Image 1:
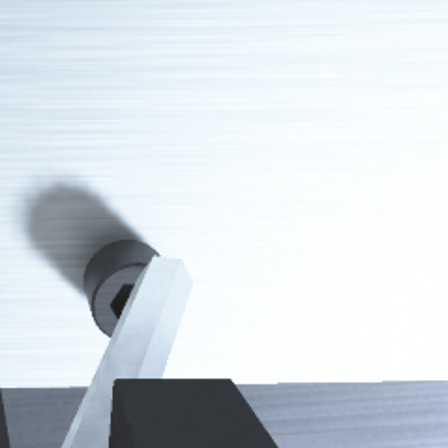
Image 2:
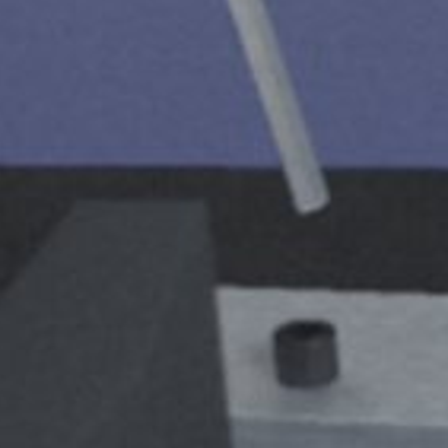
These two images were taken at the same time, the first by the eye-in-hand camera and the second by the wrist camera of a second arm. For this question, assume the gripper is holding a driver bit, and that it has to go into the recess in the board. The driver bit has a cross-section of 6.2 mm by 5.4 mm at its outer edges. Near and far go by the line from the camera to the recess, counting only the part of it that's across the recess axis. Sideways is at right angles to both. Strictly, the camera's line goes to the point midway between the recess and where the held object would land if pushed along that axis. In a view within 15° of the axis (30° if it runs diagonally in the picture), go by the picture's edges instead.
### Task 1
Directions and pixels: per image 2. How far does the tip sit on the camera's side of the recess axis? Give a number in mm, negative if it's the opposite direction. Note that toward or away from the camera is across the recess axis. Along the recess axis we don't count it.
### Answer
-10.5
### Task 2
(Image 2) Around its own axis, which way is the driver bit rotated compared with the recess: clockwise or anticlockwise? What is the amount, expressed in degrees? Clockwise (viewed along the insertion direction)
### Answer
1° clockwise
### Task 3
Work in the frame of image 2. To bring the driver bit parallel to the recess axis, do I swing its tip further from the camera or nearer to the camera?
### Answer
Further
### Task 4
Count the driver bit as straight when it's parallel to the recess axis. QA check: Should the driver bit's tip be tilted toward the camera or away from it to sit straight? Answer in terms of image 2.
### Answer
The tip should be tilted 10° away from the camera.
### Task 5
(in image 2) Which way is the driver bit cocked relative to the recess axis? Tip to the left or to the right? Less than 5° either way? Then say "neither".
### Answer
Right
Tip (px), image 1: (166, 279)
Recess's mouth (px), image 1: (134, 304)
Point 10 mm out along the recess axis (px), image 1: (147, 337)
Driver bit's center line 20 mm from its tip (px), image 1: (143, 336)
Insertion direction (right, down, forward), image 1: [-0.03, -0.46, 0.89]
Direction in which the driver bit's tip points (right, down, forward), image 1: [0.25, -0.36, 0.90]
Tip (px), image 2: (313, 206)
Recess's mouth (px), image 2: (304, 330)
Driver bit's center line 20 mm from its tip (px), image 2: (276, 95)
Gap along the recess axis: 18.5 mm
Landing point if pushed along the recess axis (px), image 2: (321, 305)
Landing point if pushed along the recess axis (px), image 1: (140, 222)
